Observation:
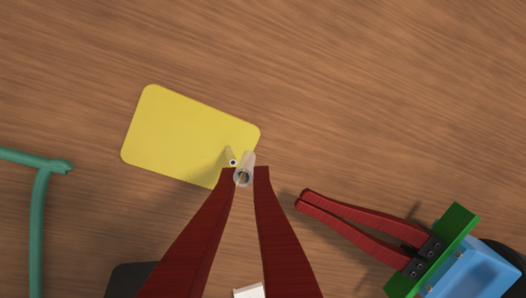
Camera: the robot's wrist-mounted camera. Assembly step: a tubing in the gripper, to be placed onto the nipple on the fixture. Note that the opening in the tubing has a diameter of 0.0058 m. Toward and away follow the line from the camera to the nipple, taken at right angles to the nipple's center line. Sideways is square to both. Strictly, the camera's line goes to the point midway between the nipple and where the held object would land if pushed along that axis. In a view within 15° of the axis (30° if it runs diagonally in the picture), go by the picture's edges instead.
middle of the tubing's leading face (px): (248, 156)
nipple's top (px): (233, 162)
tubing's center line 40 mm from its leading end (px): (243, 174)
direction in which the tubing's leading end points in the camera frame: [0.00, -0.17, 0.98]
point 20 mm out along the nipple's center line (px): (238, 176)
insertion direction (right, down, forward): [-0.24, -0.33, 0.91]
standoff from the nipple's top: 1.9 mm
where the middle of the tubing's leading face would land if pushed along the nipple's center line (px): (247, 155)

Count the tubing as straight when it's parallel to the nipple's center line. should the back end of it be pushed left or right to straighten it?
right

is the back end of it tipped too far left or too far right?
left

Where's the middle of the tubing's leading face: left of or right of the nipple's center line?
right

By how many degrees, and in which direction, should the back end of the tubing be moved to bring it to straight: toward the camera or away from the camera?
15°, away from the camera

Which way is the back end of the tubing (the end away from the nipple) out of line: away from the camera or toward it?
Toward it
